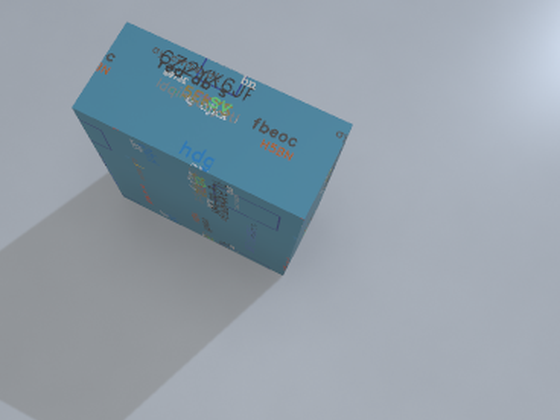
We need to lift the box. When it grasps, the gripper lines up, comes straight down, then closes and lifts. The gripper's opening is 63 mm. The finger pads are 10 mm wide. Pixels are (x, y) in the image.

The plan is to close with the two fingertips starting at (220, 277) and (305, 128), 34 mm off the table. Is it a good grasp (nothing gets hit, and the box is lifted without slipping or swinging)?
Yes.
